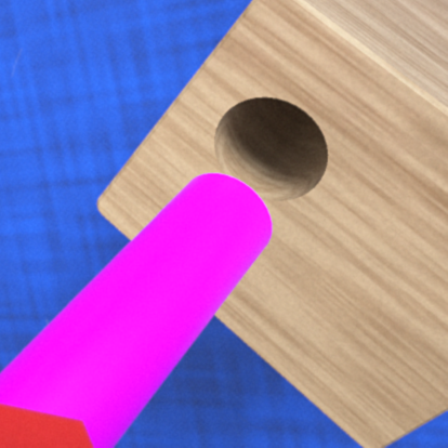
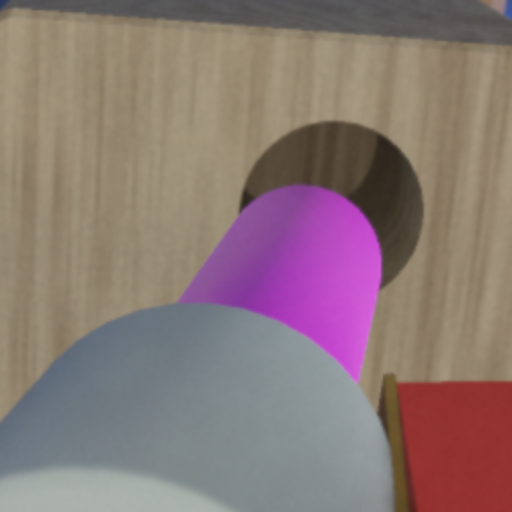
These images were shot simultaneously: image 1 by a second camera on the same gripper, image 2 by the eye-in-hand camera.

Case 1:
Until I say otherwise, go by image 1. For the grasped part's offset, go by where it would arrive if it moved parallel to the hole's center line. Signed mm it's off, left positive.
1 mm
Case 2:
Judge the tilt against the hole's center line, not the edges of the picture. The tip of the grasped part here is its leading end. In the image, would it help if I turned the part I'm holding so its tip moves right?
No
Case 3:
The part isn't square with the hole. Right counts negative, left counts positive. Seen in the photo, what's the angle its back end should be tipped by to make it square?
-6°
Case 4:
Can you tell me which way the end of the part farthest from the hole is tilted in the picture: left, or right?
Left
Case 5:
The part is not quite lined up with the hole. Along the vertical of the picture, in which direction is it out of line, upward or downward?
Downward
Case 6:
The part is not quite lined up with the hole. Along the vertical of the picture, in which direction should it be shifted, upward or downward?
Upward
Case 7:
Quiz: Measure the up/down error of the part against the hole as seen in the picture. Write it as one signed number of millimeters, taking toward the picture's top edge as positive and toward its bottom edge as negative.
-4 mm
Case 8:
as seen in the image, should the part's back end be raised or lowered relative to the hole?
it should be raised.
